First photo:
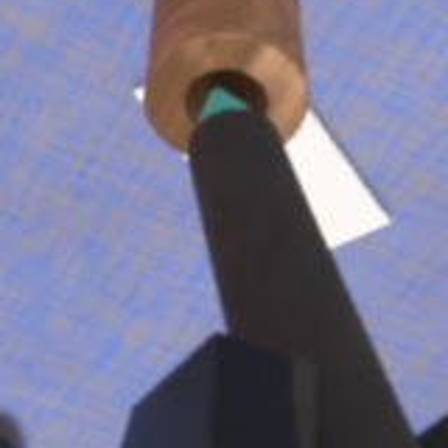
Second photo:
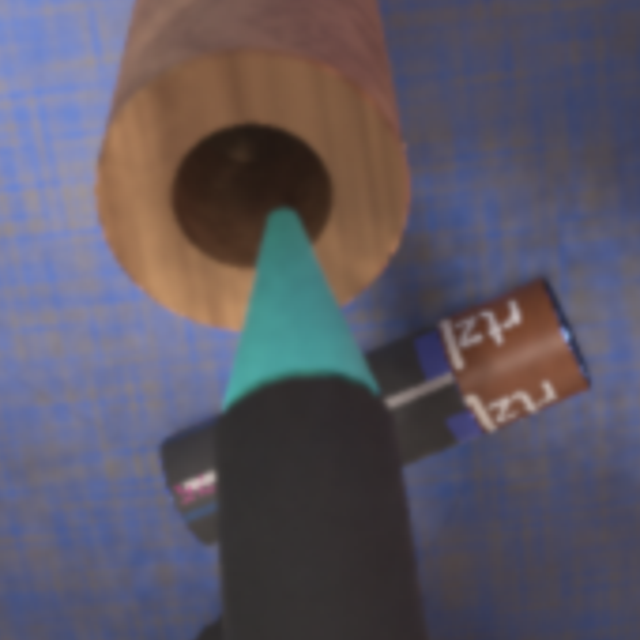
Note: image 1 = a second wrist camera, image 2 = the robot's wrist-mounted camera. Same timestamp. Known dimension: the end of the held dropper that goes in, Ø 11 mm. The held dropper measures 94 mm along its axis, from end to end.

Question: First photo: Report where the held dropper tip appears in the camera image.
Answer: [217, 95]
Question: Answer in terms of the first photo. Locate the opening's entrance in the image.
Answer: [226, 103]
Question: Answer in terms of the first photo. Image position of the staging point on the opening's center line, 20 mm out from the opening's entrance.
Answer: [226, 193]
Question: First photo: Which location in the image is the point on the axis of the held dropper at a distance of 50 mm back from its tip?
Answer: [270, 258]
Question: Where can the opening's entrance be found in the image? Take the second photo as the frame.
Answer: [252, 197]
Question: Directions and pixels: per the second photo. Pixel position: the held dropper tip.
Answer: [283, 220]
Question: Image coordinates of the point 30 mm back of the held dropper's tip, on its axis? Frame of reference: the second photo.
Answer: [317, 554]
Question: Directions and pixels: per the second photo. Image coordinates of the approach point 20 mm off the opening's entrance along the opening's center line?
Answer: [249, 335]
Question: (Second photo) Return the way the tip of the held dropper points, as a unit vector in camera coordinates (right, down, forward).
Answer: [-0.09, -0.65, 0.75]
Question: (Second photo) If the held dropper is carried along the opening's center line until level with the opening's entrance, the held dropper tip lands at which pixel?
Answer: [282, 212]
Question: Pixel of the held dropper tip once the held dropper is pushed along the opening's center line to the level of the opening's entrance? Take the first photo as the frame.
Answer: [217, 90]
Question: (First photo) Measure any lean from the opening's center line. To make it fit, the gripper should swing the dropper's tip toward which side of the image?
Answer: Right
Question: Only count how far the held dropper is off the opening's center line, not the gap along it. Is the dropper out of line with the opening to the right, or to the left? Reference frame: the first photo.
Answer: left
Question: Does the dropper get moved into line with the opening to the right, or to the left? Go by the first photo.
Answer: right
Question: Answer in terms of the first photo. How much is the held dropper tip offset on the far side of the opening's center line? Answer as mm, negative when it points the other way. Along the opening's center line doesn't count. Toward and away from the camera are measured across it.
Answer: -2.3
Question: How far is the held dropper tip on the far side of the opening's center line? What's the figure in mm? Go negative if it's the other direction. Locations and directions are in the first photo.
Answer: -2.3
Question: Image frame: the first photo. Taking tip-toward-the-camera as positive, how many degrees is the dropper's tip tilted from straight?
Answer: -16 degrees
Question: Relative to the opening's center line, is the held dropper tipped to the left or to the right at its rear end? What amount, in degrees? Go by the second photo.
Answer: Right, 3 degrees
